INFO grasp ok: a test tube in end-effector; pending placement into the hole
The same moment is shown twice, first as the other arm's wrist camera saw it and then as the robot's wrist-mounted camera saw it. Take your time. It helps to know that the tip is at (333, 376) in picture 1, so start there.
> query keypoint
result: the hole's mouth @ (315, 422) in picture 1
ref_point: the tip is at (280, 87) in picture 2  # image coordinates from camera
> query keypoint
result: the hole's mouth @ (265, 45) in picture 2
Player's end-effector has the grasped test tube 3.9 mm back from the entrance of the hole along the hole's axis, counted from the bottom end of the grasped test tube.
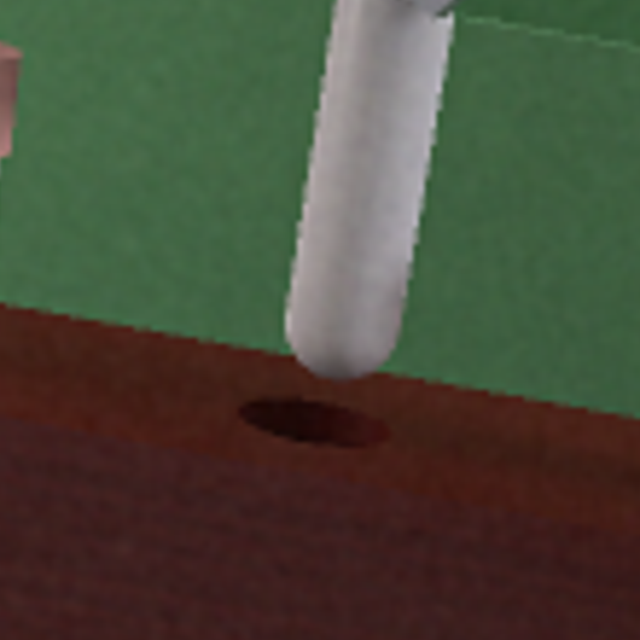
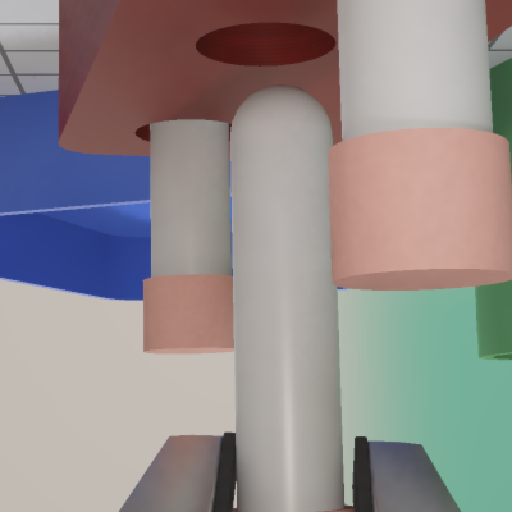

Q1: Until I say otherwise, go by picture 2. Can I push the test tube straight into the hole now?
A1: Yes. It's lined up and straight, so guide it straight in.
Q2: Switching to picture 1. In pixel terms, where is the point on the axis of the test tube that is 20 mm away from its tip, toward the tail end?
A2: (371, 148)
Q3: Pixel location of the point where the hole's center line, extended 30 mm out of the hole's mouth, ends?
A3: (372, 76)
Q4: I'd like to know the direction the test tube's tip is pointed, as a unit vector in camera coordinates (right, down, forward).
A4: [-0.12, 0.93, 0.35]
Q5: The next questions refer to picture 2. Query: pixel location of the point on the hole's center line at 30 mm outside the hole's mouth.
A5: (273, 359)
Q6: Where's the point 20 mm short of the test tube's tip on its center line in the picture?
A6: (285, 294)
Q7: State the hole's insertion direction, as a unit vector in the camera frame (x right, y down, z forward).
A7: [-0.03, -0.98, 0.17]
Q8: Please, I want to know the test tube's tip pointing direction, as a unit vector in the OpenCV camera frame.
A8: [-0.03, -0.98, 0.17]
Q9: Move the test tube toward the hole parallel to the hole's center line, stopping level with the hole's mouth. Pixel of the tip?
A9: (279, 49)
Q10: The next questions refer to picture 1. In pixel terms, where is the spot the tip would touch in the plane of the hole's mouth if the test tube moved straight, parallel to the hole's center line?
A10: (326, 419)
